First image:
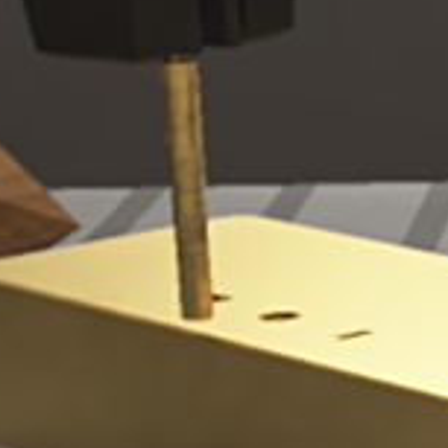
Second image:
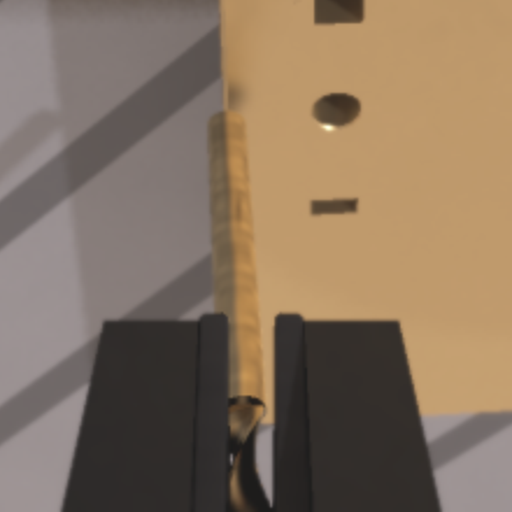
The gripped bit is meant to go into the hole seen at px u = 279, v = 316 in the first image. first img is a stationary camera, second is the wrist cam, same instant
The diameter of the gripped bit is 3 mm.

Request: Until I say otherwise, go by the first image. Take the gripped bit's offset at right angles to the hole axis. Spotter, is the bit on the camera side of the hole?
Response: Yes

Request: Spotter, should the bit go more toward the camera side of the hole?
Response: No

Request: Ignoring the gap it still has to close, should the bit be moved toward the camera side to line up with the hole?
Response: No

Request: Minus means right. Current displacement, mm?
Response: 7.4 mm

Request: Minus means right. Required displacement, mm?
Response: -7.4 mm

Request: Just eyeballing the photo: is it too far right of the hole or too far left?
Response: It's too far left.

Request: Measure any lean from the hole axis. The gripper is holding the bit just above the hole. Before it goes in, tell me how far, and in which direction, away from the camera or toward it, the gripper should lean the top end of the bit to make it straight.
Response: 3 degrees, toward the camera

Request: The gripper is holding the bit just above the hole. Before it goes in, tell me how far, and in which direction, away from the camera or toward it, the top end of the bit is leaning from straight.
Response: 3 degrees, away from the camera

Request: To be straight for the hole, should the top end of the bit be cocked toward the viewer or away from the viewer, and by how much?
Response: Toward the viewer, 3°
